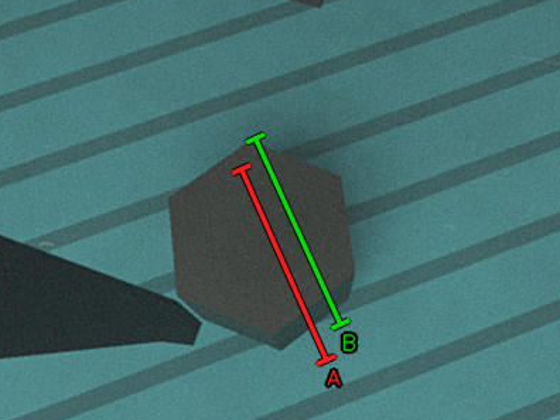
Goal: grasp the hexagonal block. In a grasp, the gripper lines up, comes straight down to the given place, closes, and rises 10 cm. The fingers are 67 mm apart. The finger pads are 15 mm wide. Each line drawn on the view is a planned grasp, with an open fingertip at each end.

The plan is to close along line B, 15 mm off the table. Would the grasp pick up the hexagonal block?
Yes
